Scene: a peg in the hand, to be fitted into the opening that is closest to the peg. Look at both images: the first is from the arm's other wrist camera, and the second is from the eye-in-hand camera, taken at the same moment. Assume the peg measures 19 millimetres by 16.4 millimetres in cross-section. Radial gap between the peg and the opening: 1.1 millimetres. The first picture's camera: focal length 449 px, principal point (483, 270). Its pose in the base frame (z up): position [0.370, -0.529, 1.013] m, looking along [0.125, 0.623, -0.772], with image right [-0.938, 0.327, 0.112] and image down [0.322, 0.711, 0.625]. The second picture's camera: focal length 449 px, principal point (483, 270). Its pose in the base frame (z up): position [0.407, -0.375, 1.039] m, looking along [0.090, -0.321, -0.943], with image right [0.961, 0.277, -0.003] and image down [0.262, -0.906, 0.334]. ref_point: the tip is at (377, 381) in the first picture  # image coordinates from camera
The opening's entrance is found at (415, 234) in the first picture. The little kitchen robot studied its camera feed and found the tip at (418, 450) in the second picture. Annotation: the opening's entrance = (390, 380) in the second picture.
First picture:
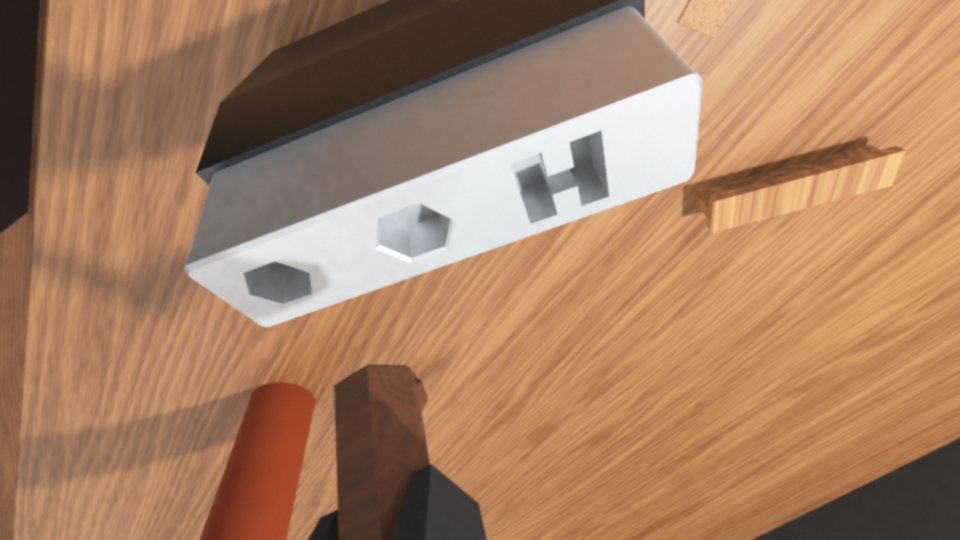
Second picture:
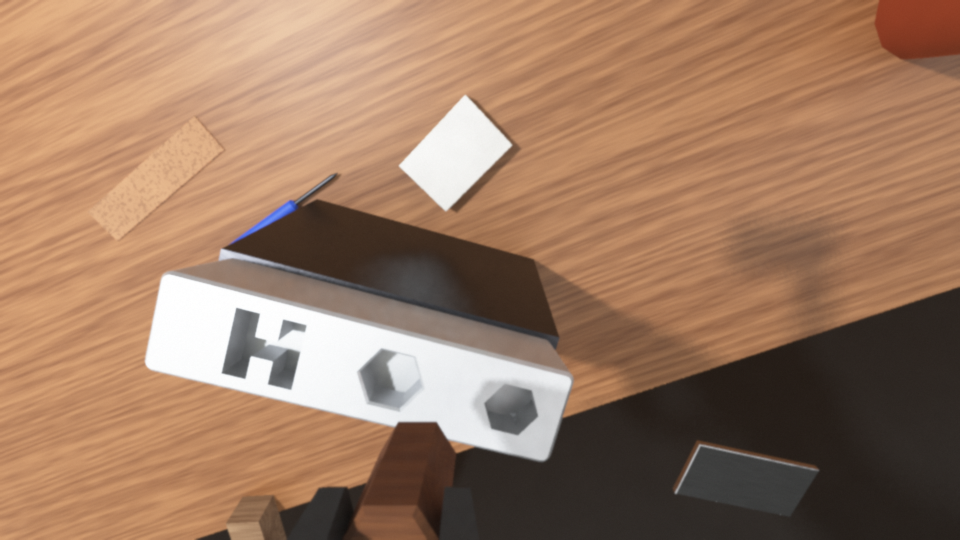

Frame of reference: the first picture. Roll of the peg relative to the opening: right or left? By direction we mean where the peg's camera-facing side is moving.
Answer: left

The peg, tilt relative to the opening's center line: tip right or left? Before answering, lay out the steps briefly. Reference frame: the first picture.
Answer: Tip at (377, 381)
30 mm back along its center line: (391, 528)
If it were straight, that would be at (382, 531)
The difference has a component of 9.6 px right
At about 5.66 px/mm, that's 9.6 / 5.66 = 1.7 mm
Its tail end leans asin(1.7 / 30) = 3° that way, so its tip points left
=> left

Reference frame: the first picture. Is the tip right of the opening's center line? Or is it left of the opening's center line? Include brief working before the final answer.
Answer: Tip at (377, 381), opening at (415, 234)
Gap along the axis ≈ 39.7 mm
Pushed straight in, it lands at (372, 251)
Its miss has a component of 43.3 px left
Scale that way ≈ 3.67 px/mm
Offset = 43.3 / 3.67 = 11.8 mm
=> left

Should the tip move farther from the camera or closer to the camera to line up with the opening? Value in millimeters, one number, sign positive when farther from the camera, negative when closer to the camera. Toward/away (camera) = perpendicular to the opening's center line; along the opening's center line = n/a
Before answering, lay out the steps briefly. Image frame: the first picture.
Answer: The first picture: tip at (377, 381), opening at (415, 234)
The second picture: tip at (418, 450), opening at (390, 380)
Let g be the gap along the axis, d the offset away from the first picture's camera, and s the offset to the right in the first picture
s ≈ -11.8 mm
In the first picture it looks 31.7 mm out along the axis: 0.71 g + 0.7 d + 0.05 s = 31.7
In the second picture it looks 13.6 mm out along the axis: 0.39 g - 0.88 d - 0.27 s = 13.6
Solving: g = 39.8 mm, d = 5.8 mm
=> -5.8

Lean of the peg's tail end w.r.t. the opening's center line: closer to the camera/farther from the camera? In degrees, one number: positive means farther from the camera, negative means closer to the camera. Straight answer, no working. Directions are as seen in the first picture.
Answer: -1

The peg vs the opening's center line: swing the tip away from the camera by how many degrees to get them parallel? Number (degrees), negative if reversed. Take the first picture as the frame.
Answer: -1
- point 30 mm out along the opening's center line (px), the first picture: (425, 326)
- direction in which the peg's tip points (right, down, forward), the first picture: [-0.24, -0.74, 0.63]
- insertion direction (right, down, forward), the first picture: [-0.18, -0.76, 0.62]
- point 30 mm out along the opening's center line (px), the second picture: (374, 422)
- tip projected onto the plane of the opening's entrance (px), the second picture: (428, 388)

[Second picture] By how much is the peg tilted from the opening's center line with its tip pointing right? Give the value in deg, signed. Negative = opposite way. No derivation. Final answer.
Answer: 3

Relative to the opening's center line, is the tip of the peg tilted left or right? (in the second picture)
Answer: right
